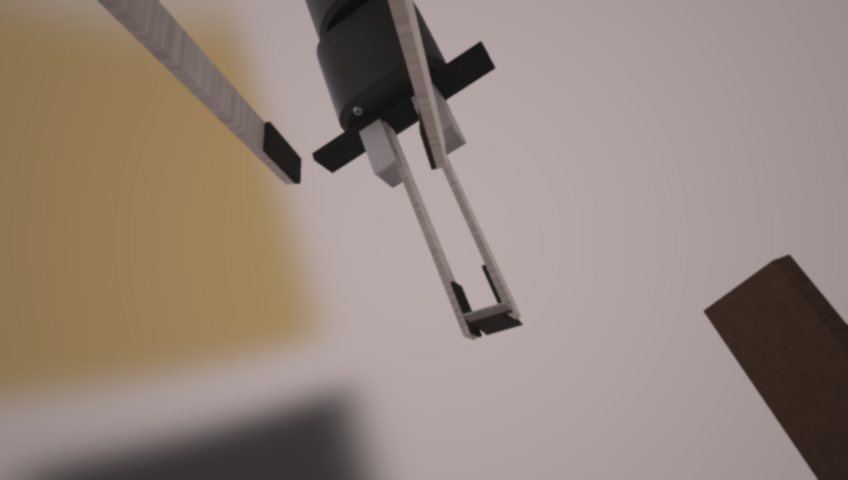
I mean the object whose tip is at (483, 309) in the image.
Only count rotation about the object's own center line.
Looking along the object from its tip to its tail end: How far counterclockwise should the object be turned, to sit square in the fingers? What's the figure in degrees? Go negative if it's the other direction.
8
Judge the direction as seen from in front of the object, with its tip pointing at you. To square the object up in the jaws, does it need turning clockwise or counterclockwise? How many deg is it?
8 deg counterclockwise
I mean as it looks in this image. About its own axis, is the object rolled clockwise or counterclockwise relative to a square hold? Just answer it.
Clockwise
